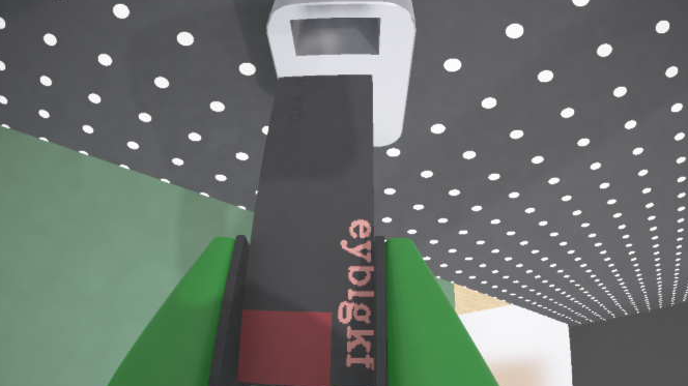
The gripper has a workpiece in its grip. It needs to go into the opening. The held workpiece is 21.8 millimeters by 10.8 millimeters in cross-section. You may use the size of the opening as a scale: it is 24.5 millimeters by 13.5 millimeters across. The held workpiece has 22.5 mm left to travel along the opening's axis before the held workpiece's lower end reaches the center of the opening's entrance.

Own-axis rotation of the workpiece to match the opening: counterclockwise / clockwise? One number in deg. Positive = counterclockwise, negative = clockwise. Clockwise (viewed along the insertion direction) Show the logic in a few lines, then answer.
Across its tip, its midline runs from [285, 91] to [369, 89]
Matched to the opening, that would run from [285, 91] to [369, 89]
So it's rolled about 0°
Final answer: 0
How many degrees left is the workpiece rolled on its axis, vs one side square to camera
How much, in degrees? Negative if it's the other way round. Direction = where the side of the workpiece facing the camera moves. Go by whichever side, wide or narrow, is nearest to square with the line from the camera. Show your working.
Across its tip, its midline runs from [285, 91] to [369, 89]
Square to the camera, that would run from [284, 86] to [369, 93]
So it's rolled about 8° left
Final answer: 8
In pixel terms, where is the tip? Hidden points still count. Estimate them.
[327, 89]
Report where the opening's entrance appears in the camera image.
[336, 36]
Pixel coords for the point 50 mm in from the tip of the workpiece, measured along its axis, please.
[312, 293]
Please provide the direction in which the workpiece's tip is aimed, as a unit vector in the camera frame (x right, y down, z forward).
[0.01, -0.94, 0.34]
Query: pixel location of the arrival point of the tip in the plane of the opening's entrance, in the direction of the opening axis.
[332, 37]
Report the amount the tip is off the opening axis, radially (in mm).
1.0 mm
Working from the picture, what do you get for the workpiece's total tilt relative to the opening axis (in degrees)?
0°
